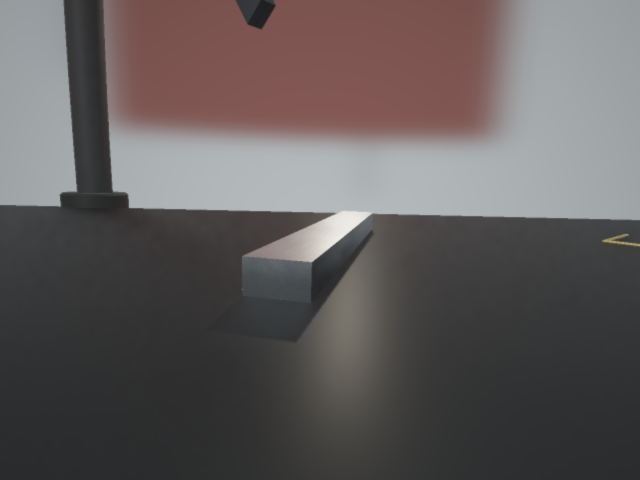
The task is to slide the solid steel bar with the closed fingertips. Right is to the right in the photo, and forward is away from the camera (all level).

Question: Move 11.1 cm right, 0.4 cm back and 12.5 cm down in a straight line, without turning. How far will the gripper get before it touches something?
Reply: All the way
